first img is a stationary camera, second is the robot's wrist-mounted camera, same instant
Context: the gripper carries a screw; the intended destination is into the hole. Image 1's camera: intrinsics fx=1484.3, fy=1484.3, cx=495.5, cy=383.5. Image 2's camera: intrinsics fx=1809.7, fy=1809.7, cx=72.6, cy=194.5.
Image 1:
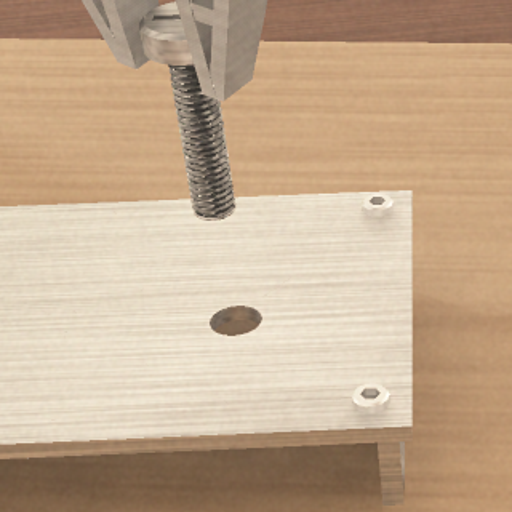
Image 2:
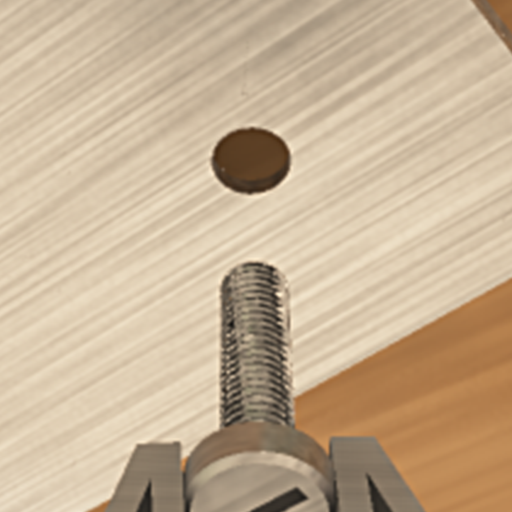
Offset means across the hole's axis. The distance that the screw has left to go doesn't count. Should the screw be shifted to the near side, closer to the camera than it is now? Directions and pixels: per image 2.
Yes

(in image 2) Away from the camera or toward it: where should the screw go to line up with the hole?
Toward it

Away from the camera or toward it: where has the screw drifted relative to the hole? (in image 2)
Away from it
